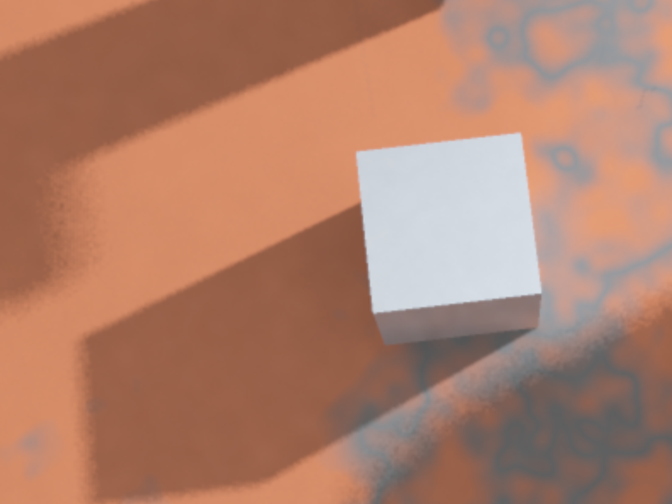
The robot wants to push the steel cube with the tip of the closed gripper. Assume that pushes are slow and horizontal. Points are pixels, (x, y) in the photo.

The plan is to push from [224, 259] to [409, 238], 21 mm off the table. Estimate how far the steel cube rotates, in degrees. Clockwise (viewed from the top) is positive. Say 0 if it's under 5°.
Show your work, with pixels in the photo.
In the photo, it goes mostly right.
The center of mass is at [450, 242]. Projected to the push's height, it's at [449, 232].
The push's line passes through the center of mass.
Pushing right, through the center of mass, slides it with almost no turn.
Answer: 0
